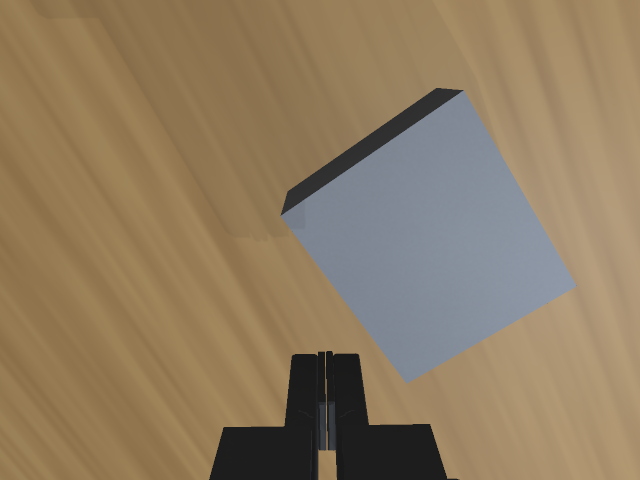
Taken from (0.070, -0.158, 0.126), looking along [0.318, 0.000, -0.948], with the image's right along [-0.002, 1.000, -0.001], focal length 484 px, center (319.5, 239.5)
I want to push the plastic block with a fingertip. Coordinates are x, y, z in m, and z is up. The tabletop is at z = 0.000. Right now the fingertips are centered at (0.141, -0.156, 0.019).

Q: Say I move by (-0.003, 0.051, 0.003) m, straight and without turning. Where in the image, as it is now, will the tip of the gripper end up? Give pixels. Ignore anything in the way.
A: (531, 369)

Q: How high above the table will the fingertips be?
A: 0.022 m

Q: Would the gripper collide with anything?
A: Yes.

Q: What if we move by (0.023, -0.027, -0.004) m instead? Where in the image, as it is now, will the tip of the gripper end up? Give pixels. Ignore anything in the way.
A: (229, 434)

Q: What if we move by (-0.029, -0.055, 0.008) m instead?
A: (81, 279)

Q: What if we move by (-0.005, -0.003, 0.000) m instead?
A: (315, 356)
